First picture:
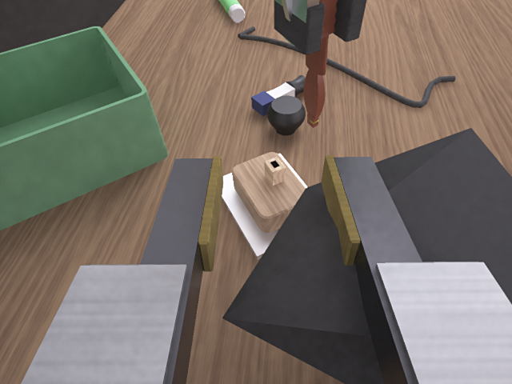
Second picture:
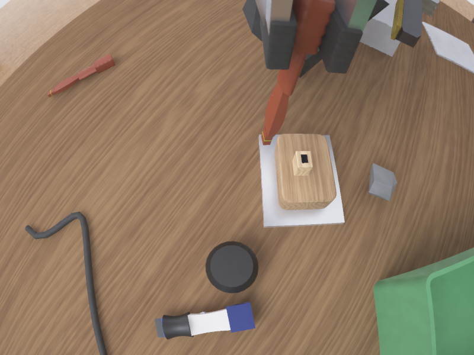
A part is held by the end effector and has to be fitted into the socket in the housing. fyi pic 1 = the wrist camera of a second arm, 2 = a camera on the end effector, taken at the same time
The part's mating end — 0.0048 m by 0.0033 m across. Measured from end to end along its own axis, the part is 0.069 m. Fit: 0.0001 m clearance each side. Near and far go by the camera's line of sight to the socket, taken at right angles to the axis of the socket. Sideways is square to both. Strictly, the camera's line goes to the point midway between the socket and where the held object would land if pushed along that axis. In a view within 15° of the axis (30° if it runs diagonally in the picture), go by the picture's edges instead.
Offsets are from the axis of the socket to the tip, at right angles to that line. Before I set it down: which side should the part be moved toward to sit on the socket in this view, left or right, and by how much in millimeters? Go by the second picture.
Right, 20.5 millimeters
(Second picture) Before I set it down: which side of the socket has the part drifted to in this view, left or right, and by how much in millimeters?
Left, 20.5 millimeters
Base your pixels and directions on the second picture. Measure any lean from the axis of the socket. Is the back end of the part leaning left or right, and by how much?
Right, 4.7°
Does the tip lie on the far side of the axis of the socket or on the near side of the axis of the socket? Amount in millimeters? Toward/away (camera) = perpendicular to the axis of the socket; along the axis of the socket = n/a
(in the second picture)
near side, 8.5 mm
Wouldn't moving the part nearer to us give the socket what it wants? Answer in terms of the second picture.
No
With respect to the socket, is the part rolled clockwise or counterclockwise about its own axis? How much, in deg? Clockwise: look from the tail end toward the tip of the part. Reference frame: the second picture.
Can't tell exactly from this view: probably between 19.0° clockwise and 10.0° counterclockwise. I'd look again from closer, or from another side.
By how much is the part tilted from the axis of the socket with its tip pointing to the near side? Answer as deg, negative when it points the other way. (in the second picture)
6.7
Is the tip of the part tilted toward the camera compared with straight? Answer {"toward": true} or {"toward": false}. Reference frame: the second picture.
{"toward": true}
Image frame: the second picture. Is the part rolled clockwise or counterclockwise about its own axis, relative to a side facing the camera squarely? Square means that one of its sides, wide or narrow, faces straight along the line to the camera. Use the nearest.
counterclockwise
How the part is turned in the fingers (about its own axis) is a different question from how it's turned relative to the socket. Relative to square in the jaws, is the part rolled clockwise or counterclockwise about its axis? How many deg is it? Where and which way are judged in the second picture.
Can't tell exactly from this view: probably between 8.0° clockwise and 22.0° counterclockwise. I'd look again from closer, or from another side.
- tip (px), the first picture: (312, 124)
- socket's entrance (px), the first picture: (274, 164)
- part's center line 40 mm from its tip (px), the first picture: (316, 56)
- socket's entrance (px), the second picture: (304, 158)
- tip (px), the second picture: (265, 140)
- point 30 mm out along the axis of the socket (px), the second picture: (320, 125)
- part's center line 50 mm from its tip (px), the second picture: (297, 47)
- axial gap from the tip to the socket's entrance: 18.0 mm
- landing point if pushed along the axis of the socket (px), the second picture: (262, 159)
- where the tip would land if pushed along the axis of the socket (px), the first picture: (309, 149)
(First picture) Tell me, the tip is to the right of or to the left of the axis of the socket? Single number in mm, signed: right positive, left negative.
18.3
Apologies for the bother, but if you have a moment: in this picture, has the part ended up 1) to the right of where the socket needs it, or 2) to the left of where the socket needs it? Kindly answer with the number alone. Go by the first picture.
1
